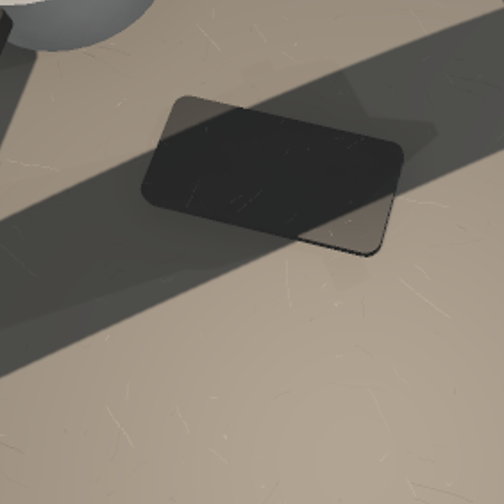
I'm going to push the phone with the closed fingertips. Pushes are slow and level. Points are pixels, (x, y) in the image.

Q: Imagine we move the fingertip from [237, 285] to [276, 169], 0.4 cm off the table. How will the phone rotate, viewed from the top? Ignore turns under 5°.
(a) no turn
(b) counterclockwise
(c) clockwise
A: a
